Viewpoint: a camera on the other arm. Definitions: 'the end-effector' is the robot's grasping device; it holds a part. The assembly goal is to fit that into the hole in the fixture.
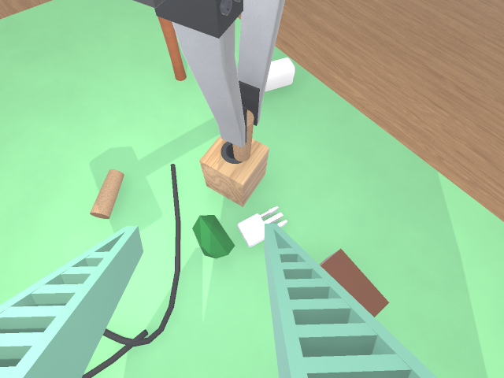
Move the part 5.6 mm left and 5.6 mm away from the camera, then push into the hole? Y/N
Yes. It's already straight, so go ahead.
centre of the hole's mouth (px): (235, 150)
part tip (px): (242, 154)
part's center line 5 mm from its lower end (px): (242, 151)
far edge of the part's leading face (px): (241, 147)
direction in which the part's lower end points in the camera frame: [-0.03, 0.43, 0.90]
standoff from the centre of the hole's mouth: 2.7 mm
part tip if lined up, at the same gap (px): (235, 149)
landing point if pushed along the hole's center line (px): (242, 156)
